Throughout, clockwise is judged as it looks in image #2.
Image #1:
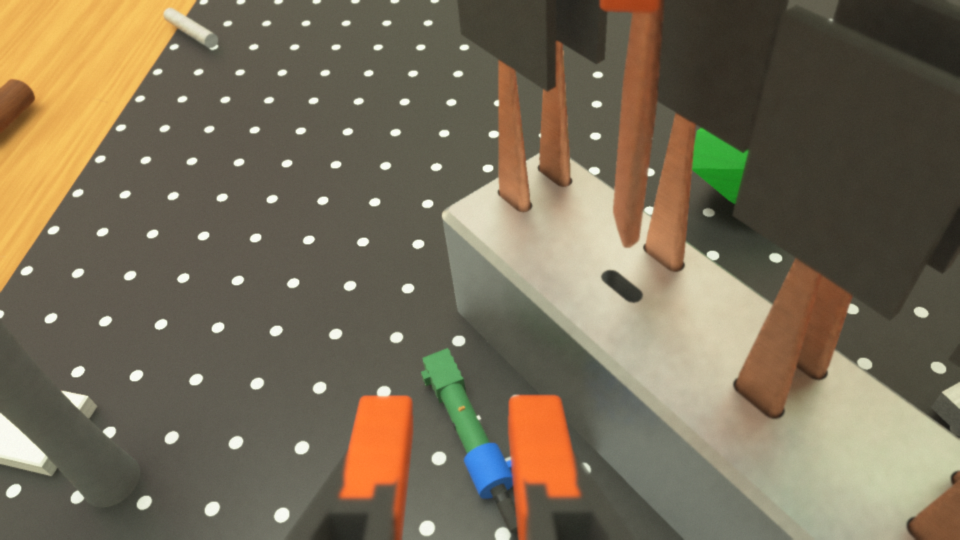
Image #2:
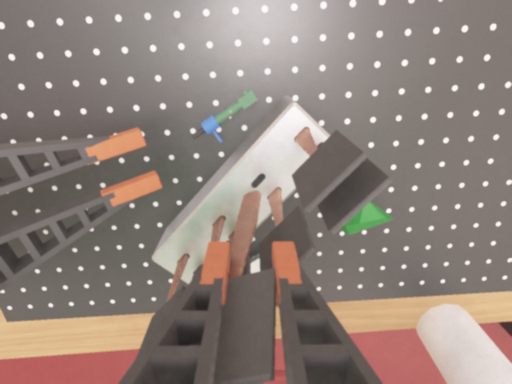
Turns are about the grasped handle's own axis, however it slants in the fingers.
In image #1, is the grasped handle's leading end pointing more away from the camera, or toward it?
away

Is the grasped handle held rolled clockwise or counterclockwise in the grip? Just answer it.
counterclockwise

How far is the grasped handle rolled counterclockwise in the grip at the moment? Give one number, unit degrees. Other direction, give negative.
19
